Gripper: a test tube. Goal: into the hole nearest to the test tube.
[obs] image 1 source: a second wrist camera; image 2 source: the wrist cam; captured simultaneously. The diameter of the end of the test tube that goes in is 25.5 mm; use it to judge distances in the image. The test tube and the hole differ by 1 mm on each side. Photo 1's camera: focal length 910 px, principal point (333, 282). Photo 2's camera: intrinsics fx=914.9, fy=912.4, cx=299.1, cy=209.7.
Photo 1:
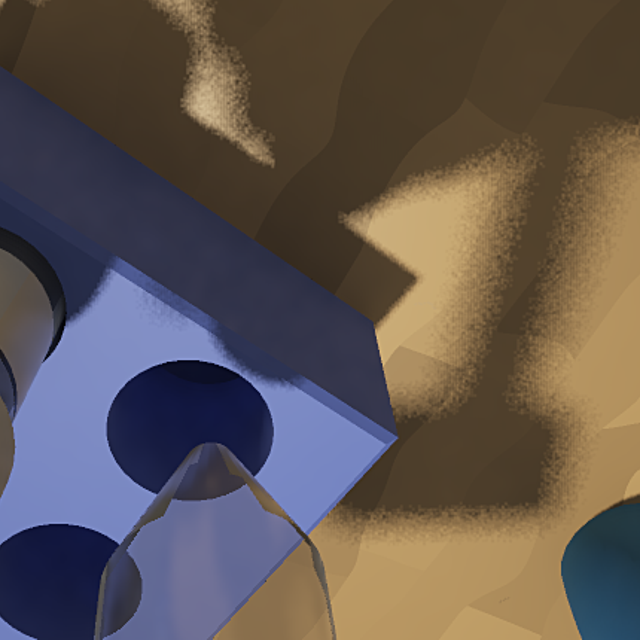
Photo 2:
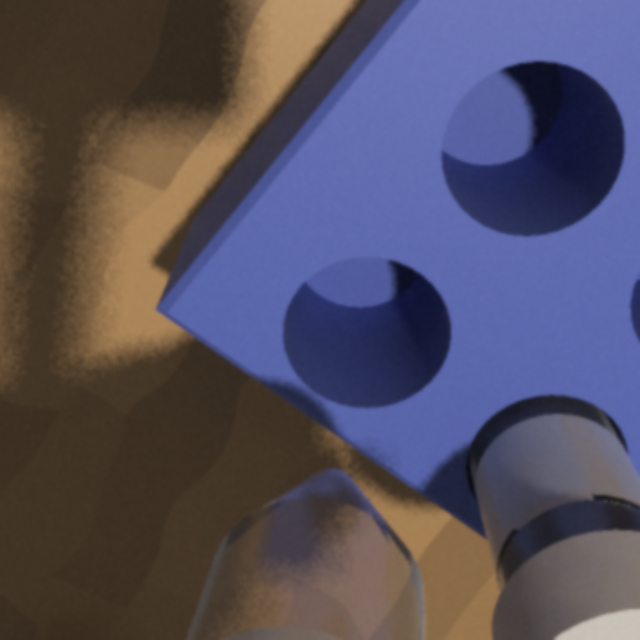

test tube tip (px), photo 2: (332, 488)
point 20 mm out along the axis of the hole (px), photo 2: (371, 398)
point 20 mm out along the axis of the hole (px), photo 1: (178, 509)
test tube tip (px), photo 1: (210, 461)
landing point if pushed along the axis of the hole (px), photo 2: (332, 396)
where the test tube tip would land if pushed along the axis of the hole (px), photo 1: (220, 370)
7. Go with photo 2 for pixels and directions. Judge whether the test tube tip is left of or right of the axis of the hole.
left
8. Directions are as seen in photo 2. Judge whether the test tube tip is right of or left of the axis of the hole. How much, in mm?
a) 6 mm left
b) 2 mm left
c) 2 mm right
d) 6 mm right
a
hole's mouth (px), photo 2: (366, 334)
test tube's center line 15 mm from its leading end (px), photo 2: (322, 553)
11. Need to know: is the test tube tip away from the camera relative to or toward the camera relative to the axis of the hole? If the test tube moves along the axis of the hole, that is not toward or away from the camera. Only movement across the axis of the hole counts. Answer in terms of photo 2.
away
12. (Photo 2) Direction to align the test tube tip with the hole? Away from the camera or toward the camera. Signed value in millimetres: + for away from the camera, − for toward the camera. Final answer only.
-11
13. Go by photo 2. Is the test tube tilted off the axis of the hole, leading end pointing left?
no
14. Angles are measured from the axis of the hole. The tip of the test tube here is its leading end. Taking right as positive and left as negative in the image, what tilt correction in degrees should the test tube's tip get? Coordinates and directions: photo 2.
-5°
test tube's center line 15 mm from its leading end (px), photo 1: (212, 540)
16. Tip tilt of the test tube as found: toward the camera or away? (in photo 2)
As found, the tip is tilted 5° away from the camera.
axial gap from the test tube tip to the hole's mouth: 25 mm
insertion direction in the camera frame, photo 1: [-0.06, -0.40, 0.91]
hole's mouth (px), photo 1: (190, 433)
